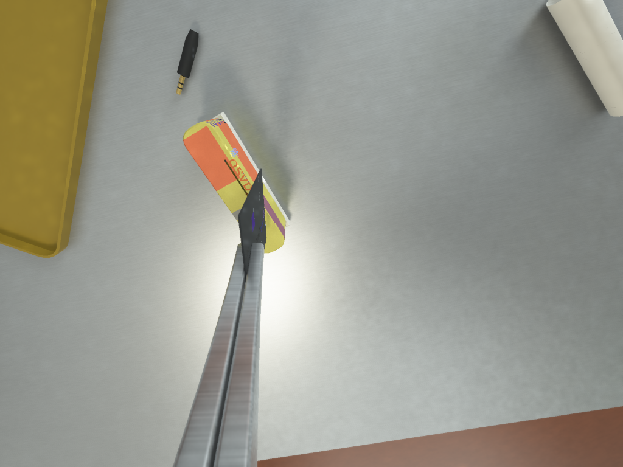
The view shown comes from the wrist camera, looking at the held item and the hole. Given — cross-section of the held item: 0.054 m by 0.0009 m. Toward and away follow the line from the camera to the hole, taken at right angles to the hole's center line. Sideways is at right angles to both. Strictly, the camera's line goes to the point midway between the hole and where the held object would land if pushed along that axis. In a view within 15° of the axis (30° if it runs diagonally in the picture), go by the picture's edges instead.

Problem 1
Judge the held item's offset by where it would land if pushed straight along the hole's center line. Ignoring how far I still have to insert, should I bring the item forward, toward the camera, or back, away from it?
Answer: I should bring it forward.

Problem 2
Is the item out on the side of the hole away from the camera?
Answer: Yes

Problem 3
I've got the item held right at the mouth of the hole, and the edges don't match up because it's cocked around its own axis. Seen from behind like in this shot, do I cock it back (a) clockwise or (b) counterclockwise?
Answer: b

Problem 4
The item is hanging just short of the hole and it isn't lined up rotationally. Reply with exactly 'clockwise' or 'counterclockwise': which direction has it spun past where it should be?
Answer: clockwise

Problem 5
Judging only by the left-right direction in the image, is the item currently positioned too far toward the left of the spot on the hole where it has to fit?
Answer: No
